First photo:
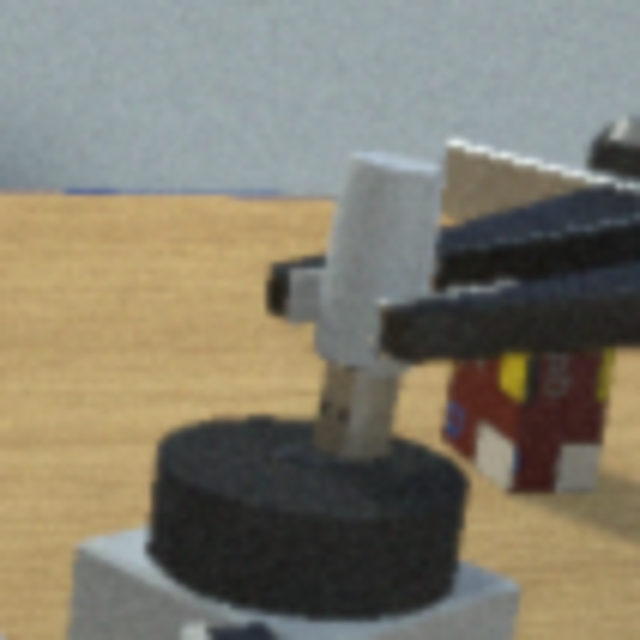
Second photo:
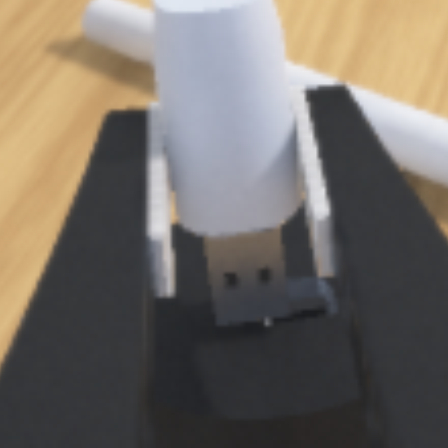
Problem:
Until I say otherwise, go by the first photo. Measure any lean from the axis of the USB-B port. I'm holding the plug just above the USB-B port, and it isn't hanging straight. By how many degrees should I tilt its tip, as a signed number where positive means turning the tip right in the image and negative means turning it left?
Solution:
3°

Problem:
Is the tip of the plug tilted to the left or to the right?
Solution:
The tip is tilted to the left.

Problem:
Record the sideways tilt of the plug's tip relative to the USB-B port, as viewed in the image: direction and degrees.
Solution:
Left, 3°

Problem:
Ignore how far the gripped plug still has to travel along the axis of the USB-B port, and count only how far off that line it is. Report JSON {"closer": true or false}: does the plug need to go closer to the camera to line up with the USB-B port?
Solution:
{"closer": false}

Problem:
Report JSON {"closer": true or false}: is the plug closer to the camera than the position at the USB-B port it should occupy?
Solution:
{"closer": true}

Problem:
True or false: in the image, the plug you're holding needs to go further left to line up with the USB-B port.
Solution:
True

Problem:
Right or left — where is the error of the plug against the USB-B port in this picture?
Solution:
Right

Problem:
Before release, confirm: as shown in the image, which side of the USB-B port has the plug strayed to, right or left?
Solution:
Right
